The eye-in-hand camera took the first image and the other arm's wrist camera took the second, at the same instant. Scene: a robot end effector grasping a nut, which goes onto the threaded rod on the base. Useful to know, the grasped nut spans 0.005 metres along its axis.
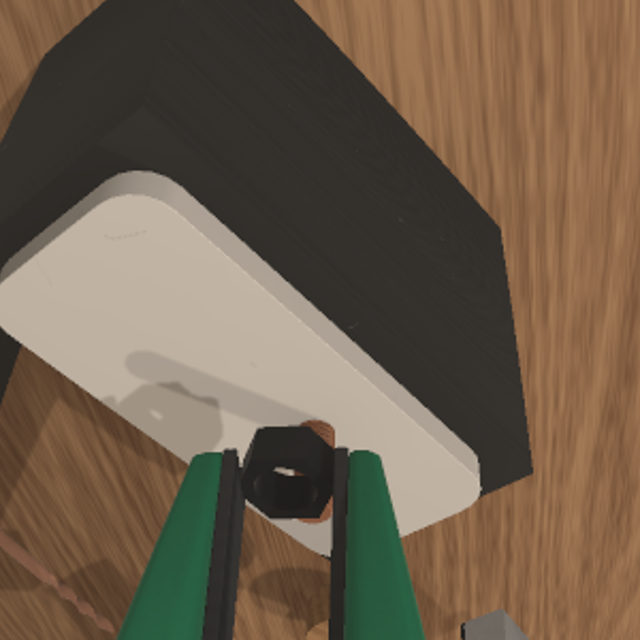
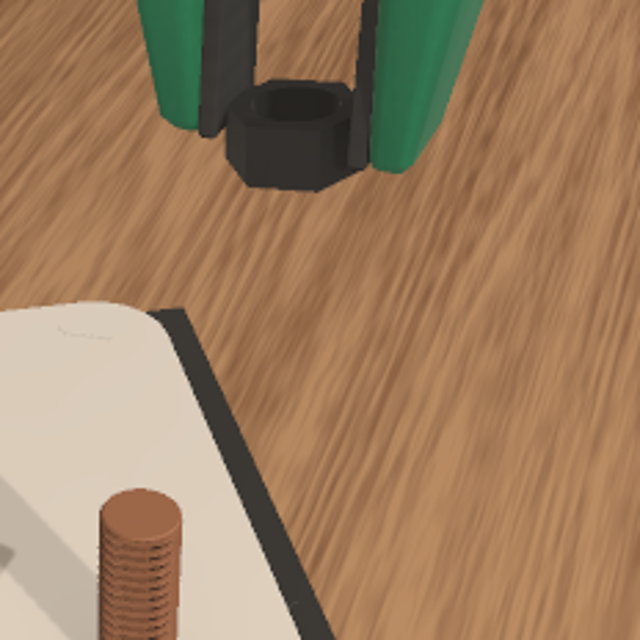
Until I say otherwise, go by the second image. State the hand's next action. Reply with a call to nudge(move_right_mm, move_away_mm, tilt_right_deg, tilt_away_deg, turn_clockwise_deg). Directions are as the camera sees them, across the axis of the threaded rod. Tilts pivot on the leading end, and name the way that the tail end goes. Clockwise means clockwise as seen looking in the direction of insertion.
nudge(-9.8, -27.0, 4, -5, 0)
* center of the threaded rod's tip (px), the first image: x=311, y=512
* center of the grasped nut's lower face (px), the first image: x=292, y=455
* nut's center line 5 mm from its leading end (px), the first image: x=285, y=489
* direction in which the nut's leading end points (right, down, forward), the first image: [0.10, -0.71, 0.70]
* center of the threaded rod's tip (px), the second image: x=141, y=512
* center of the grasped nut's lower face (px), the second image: x=295, y=165
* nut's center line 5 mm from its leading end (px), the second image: x=295, y=105
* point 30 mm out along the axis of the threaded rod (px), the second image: x=152, y=140
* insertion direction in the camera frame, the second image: [0.04, 0.82, 0.58]
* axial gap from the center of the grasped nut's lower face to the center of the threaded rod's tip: 13.3 mm
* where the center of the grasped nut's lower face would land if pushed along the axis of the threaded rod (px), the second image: x=284, y=308
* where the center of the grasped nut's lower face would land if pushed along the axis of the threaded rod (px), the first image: x=298, y=368
